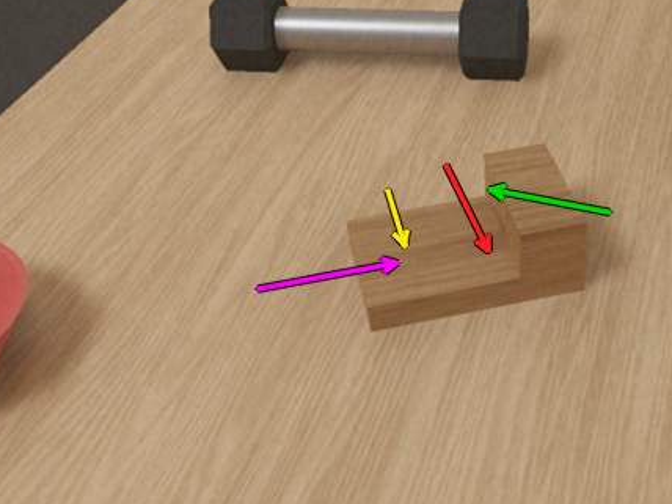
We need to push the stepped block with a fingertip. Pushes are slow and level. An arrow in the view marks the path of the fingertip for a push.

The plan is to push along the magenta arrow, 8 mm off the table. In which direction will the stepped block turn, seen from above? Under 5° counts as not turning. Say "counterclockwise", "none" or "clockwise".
none
